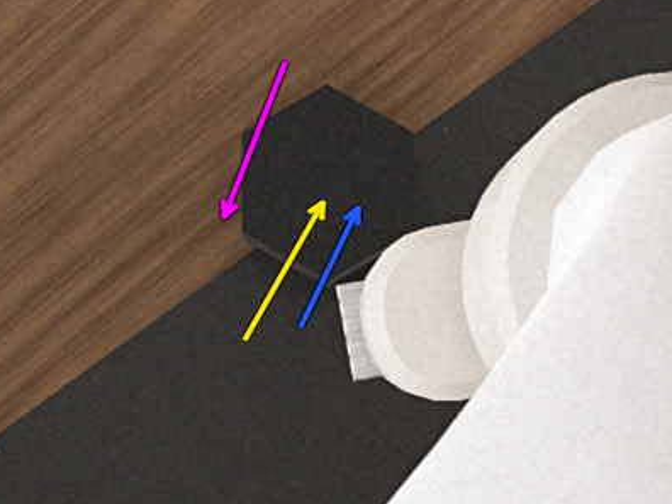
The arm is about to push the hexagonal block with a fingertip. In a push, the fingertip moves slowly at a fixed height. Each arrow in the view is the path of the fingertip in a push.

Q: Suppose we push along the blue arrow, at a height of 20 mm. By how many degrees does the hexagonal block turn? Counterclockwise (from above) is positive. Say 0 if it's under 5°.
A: 41
